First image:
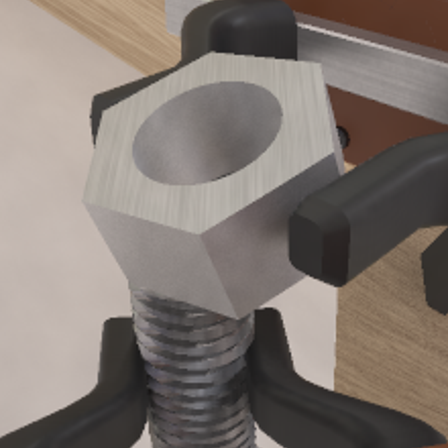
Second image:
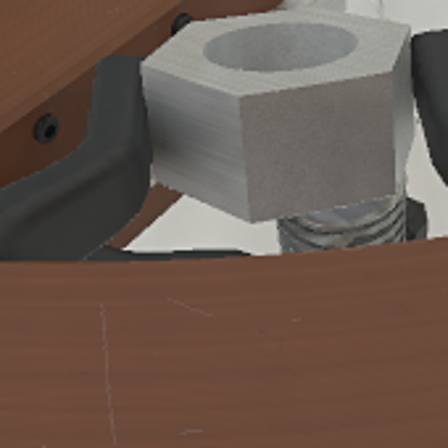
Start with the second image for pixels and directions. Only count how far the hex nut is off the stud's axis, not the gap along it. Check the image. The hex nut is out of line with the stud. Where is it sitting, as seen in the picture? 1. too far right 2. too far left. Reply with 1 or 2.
2
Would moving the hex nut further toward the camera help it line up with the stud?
No
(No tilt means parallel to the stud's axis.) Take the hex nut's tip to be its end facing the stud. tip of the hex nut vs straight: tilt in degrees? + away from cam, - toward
-19°
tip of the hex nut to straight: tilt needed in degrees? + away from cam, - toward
+19°
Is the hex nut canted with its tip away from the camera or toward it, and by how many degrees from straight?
Tip toward the camera, 19°
